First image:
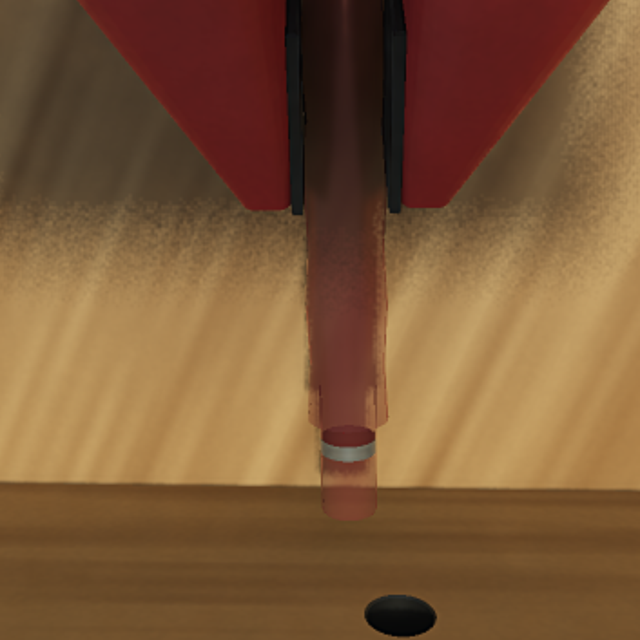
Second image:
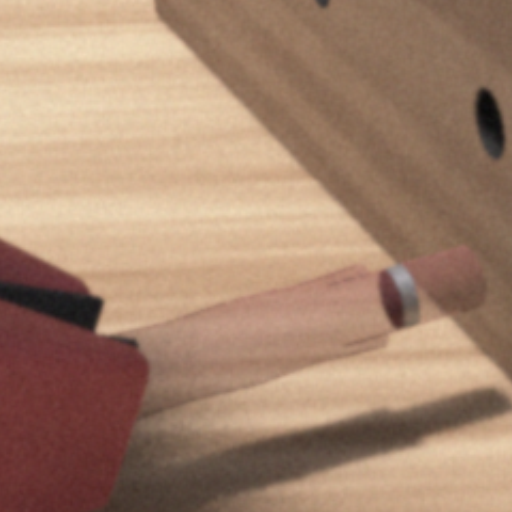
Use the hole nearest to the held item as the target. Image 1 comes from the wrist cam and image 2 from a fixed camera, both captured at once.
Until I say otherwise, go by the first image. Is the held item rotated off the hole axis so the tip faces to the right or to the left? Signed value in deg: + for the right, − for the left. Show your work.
Tip at (349, 508)
30 mm back along its center line: (345, 190)
If it were straight, that would be at (355, 193)
The difference has a component of 11.2 px to the left
At about 11.59 px/mm, that's 11.2 / 11.59 = 1.0 mm
Its tail end leans asin(1.0 / 30) = 2° that way, so its tip points to the right
=> 2
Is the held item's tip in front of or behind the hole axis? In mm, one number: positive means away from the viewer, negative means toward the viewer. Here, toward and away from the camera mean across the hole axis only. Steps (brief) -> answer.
The first image: tip at (349, 508), hole at (400, 615)
The second image: tip at (473, 276), hole at (489, 123)
Let g be the gap along the axis, d the offset away from the first image's camera, and s the offset to the right in the first image
s ≈ -4.7 mm
In the first image it looks 9.0 mm out along the axis: 0.83 g + 0.56 d + 0.02 s = 9.0
In the second image it looks 11.8 mm across the axis (down is positive): 0.88 d - 0.48 s = 11.8
Solving: g = 3.6 mm, d = 10.8 mm
=> 10.8
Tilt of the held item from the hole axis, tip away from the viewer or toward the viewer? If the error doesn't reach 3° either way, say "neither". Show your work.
Tip at (349, 508)
30 mm back along its center line: (345, 190)
If it were straight, that would be at (355, 193)
The difference has a component of 3.3 px away from the viewer
At about 2.72 px/mm, that's 3.3 / 2.72 = 1.2 mm
Its tail end leans asin(1.2 / 30) = 2° that way, so its tip points toward the viewer
=> neither
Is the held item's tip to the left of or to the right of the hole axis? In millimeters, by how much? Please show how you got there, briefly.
Tip at (349, 508), hole at (400, 615)
Gap along the axis ≈ 3.7 mm
Pushed straight in, it lands at (348, 544)
Its miss has a component of 53.5 px to the left
Scale that way ≈ 11.33 px/mm
Offset = 53.5 / 11.33 = 4.7 mm
=> left, 4.7 mm
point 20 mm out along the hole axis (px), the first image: (407, 394)
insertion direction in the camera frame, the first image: [-0.01, 0.97, 0.25]
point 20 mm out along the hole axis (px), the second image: (253, 172)
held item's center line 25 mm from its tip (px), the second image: (177, 361)
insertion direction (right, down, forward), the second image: [0.88, -0.20, 0.43]
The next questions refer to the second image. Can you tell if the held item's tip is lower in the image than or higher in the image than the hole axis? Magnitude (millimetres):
lower, 11.7 mm
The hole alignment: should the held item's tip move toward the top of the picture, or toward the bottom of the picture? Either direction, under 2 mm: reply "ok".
up
